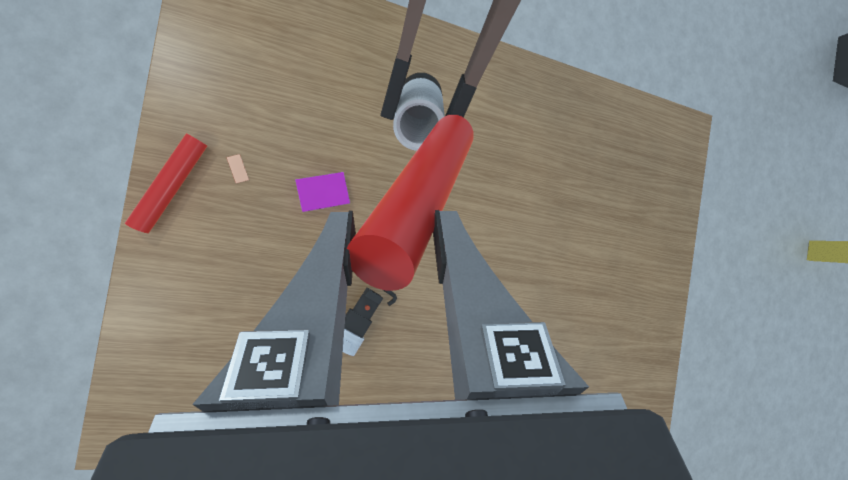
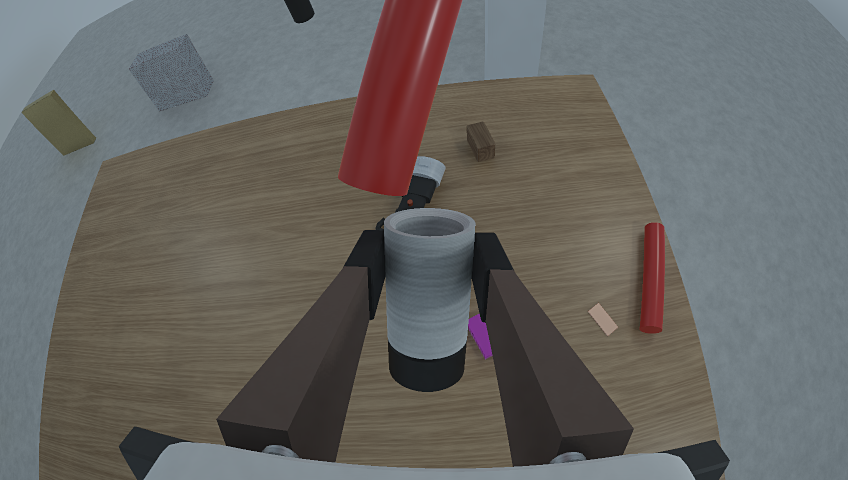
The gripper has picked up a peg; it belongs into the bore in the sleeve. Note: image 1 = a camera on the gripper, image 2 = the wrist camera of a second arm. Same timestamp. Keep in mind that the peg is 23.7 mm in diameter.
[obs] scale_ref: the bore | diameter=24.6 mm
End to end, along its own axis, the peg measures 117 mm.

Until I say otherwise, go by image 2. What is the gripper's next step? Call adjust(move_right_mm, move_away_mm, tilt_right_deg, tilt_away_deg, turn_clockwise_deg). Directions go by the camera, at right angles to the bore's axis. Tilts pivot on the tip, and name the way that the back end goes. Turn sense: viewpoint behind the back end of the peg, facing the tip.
adjust(19.6, 5.6, -15, -3, 0)
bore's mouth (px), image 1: (419, 126)
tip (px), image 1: (453, 135)
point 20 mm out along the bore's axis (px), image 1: (418, 139)
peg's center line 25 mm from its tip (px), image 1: (443, 152)
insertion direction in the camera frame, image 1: [0.03, -0.62, 0.79]
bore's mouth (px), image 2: (429, 221)
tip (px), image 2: (372, 184)
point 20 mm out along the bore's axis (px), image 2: (430, 166)
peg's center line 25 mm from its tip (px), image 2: (391, 111)
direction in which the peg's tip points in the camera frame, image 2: [-0.27, 0.92, 0.30]
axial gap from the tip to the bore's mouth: 15 mm
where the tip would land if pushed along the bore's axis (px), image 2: (373, 227)
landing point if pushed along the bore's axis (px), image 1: (452, 125)
